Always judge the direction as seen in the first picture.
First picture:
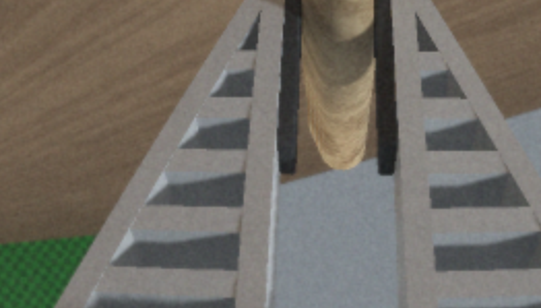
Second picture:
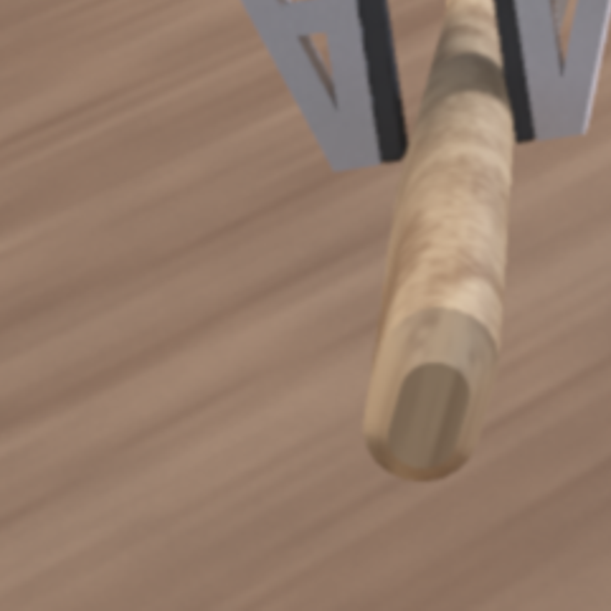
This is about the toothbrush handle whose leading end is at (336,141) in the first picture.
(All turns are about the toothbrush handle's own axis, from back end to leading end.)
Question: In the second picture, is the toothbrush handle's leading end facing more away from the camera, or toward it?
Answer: Toward

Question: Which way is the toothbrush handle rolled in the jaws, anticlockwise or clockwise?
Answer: Anticlockwise
